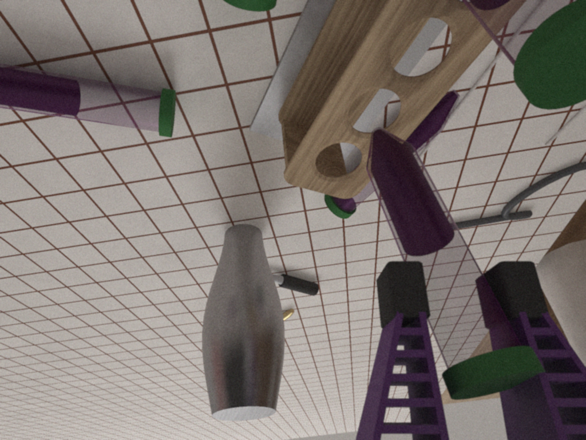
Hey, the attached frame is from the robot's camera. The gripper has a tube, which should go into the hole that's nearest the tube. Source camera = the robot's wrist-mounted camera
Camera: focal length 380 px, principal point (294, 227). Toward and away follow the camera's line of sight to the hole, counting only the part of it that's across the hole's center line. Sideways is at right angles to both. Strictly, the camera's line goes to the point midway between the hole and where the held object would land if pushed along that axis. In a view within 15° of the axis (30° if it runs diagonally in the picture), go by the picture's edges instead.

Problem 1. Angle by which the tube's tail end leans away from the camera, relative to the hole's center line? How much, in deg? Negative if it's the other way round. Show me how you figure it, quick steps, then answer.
Tip at (377, 132)
50 mm back along its center line: (422, 227)
If it were straight, that would be at (409, 228)
The difference has a component of 3.3 px further from the camera
At about 1.62 px/mm, that's 3.3 / 1.62 = 2.0 mm
Its tail end leans asin(2.0 / 50) = 2° that way, so its tip points nearer to the camera
Answer: 2
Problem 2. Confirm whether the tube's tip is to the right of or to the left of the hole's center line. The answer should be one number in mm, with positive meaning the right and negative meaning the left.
-1.4
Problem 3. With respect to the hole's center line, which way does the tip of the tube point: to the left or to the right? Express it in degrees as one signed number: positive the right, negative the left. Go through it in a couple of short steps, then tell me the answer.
Tip at (377, 132)
50 mm back along its center line: (422, 227)
If it were straight, that would be at (409, 228)
The difference has a component of 12.7 px to the right
At about 3.1 px/mm, that's 12.7 / 3.1 = 4.1 mm
Its tail end leans asin(4.1 / 50) = 5° that way, so its tip points to the left
Answer: -5
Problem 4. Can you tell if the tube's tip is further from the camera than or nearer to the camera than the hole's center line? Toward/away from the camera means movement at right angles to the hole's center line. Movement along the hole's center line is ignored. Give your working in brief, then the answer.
Tip at (377, 132), hole at (374, 113)
Gap along the axis ≈ 7.4 mm
Pushed straight in, it lands at (373, 120)
Its miss has a component of 6.1 px further from the camera
Scale that way ≈ 1.84 px/mm
Offset = 6.1 / 1.84 = 3.3 mm
Answer: further
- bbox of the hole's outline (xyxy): [348, 90, 401, 134]
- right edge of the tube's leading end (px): (383, 129)
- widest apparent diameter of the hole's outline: 56 px
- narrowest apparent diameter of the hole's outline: 42 px
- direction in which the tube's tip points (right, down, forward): [-0.17, -0.79, 0.59]
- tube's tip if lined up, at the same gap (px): (378, 125)
